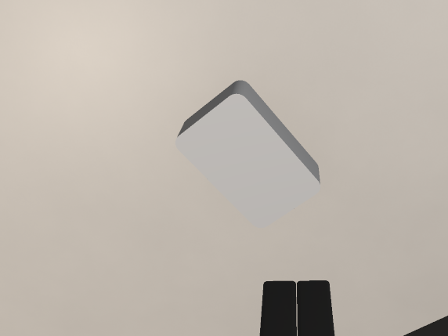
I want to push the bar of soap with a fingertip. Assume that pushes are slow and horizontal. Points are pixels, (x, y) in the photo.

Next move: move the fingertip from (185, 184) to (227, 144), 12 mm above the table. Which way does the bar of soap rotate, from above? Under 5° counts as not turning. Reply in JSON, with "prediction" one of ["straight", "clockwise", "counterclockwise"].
{"prediction": "clockwise"}
